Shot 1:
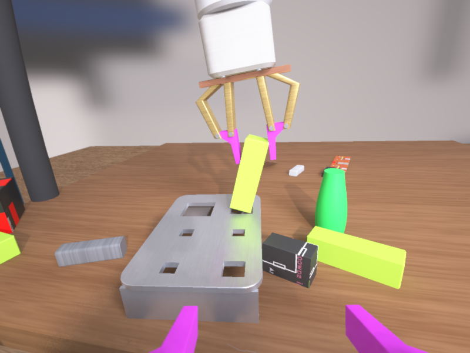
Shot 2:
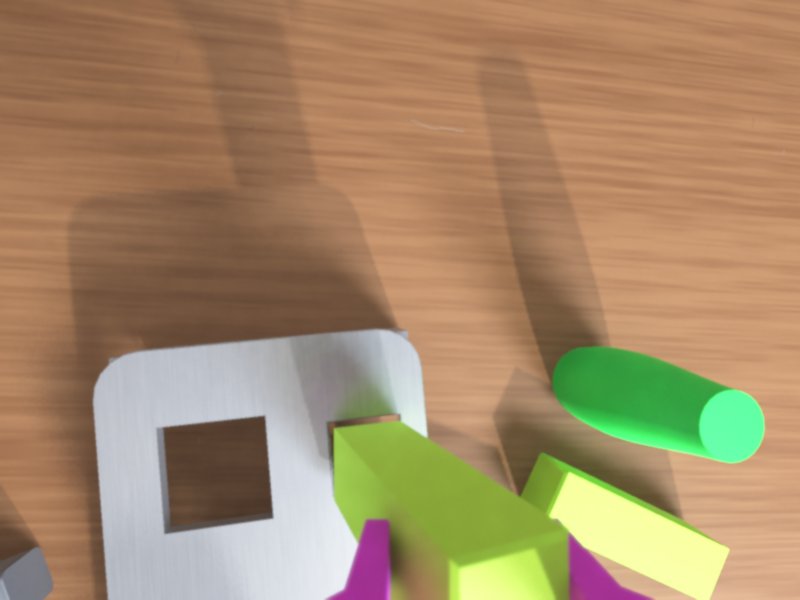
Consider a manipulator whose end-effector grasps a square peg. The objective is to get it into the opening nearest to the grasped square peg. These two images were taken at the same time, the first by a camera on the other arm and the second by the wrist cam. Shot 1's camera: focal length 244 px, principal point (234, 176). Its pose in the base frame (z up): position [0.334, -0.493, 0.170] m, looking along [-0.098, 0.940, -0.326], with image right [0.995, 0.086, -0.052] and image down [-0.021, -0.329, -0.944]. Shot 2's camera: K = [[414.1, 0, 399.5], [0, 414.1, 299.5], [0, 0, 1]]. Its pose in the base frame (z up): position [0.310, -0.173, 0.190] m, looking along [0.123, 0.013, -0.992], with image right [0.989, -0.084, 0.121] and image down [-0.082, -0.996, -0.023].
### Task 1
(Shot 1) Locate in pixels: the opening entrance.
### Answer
(241, 208)

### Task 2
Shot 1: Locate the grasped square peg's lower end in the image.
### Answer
(241, 206)

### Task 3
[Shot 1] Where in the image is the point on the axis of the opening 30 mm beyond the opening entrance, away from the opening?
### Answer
(240, 185)

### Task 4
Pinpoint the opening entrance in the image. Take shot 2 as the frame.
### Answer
(367, 454)

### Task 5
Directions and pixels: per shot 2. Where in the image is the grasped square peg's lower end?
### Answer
(367, 458)

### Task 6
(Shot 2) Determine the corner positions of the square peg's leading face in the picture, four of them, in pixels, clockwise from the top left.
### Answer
(336, 430), (396, 423), (396, 484), (336, 495)

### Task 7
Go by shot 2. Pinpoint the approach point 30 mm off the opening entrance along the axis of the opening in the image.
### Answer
(371, 489)

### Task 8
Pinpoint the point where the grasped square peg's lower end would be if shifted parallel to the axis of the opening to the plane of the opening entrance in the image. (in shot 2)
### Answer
(367, 455)

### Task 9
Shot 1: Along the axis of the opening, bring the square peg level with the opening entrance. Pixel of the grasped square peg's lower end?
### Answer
(241, 208)

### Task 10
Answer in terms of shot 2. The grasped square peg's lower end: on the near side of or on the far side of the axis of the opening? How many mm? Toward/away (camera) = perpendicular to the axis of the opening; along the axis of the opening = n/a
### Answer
Far side, 0.3 mm

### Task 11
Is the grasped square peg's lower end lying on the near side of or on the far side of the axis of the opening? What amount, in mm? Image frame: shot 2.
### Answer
Far side, 0.3 mm

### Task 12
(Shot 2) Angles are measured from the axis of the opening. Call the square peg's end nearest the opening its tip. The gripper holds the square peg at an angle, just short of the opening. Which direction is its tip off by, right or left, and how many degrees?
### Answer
Left, 15 degrees

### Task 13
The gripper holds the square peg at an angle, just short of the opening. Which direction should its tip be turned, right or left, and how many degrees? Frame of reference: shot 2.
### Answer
Right, 15 degrees

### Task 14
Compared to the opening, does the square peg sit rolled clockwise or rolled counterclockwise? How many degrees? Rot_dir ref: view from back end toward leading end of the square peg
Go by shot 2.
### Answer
Clockwise, 5°

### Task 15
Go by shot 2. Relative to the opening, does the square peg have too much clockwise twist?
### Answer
Yes.
